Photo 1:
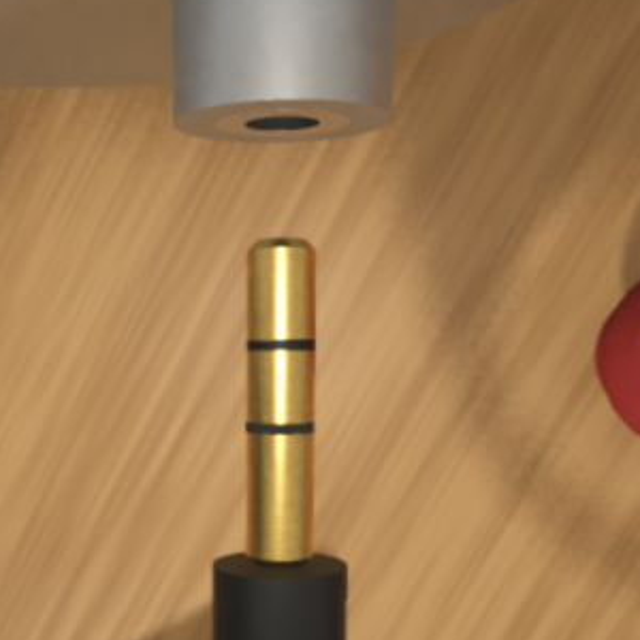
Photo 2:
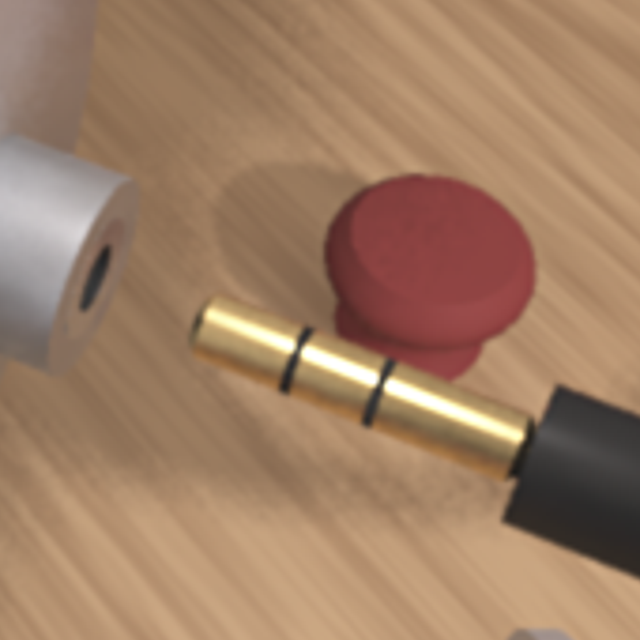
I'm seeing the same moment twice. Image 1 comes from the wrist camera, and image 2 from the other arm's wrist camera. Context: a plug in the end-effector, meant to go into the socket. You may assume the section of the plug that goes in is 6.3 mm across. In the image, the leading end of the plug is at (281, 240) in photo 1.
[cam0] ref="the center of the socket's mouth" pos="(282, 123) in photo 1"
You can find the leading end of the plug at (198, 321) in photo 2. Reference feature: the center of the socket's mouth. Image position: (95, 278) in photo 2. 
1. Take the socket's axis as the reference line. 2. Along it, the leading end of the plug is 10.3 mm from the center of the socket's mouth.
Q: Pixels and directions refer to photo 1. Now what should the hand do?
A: It's lined up and straight, so guide it straight in.
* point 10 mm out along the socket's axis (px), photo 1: (281, 237)
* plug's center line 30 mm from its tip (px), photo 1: (279, 563)
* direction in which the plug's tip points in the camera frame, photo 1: [-0.01, -0.99, -0.12]
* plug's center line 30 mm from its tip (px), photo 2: (528, 452)
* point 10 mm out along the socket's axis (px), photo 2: (196, 319)
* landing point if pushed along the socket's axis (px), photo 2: (95, 279)
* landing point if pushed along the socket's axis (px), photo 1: (281, 123)
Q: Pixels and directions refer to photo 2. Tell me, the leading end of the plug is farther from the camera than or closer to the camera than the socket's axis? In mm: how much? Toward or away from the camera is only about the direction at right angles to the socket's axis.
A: 0 mm
